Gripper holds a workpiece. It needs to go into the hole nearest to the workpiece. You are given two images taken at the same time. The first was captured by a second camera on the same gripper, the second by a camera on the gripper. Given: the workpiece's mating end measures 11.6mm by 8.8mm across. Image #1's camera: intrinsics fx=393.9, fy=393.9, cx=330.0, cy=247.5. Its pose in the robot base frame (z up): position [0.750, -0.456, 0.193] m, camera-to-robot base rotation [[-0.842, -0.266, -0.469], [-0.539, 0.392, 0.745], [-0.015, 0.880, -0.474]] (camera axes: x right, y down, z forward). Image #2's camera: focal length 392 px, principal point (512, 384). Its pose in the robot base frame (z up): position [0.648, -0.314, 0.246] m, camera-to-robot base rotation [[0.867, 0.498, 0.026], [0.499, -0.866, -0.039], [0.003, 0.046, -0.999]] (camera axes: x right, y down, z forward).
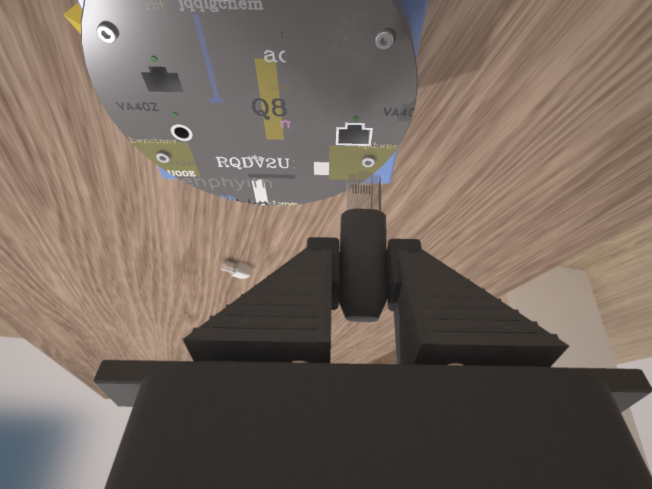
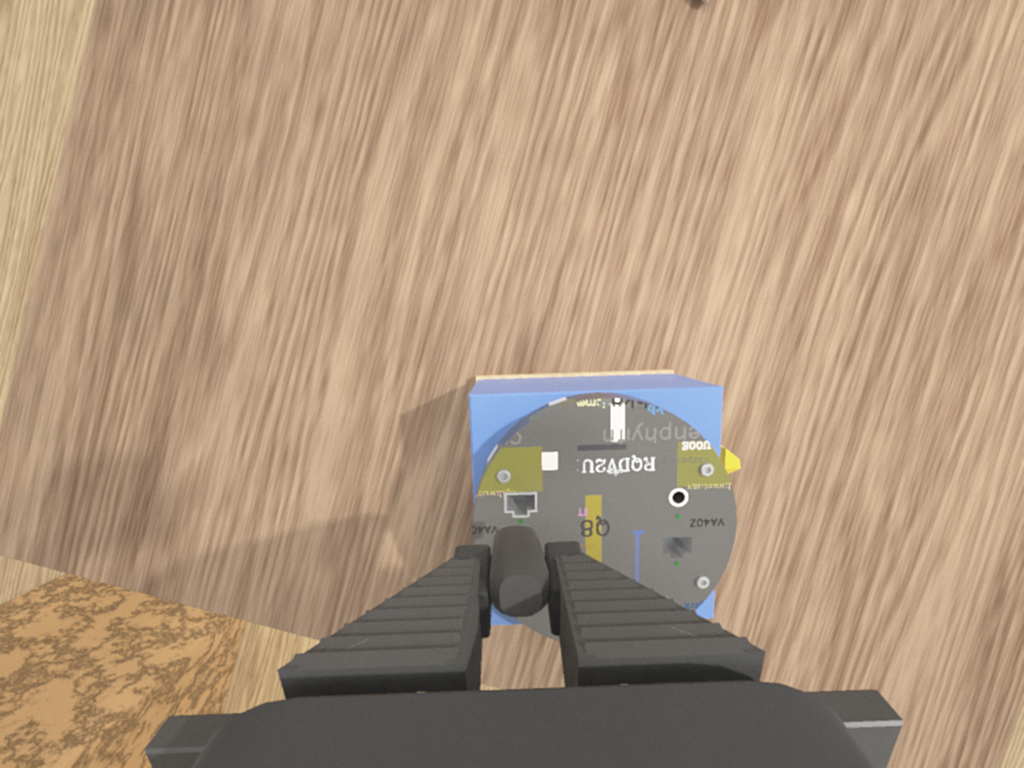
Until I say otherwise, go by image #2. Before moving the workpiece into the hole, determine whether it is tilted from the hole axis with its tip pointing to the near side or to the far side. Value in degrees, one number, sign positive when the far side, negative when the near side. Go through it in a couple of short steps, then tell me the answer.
Tip at (514, 534)
50 mm back along its center line: (520, 596)
If it were straight, that would be at (517, 641)
The difference has a component of 41.3 px to the near side
At about 3.78 px/mm, that's 41.3 / 3.78 = 10.9 mm
Its back end leans asin(10.9 / 50) = 13° that way, so its tip points to the far side
=> 13
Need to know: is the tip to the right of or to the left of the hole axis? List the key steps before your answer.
Tip at (514, 534), hole at (520, 502)
Gap along the axis ≈ 23.9 mm
Pushed straight in, it lands at (514, 505)
Its miss has a component of 6.7 px left
Scale that way ≈ 2.34 px/mm
Offset = 6.7 / 2.34 = 2.9 mm
=> Left
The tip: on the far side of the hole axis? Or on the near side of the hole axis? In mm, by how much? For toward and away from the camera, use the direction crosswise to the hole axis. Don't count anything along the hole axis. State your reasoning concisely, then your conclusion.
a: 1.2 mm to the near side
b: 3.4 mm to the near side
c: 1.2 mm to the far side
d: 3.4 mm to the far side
Image #2: tip at (514, 534), hole at (520, 502)
Image #1: tip at (363, 179), hole at (353, 136)
Let g be the gap along the axis, d the offset away from image #2's camera, and s the offset to the right in image #2
s ≈ -2.9 mm
In image #2 it looks 11.1 mm out along the axis: 0.42 g + 0.91 d + 0.02 s = 11.1
In image #1 it looks 14.9 mm out along the axis: 0.65 g - 0.75 d - 0.06 s = 14.9
Solving: g = 24.0 mm, d = 1.2 mm
=> c
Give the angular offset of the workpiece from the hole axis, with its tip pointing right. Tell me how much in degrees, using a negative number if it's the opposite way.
-1
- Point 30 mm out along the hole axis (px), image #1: (355, 194)
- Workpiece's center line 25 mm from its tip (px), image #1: (362, 244)
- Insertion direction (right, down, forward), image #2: [-0.01, -0.13, 0.99]
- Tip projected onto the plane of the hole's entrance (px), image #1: (361, 134)
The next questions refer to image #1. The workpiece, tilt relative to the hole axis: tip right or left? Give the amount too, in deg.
Right, 3°
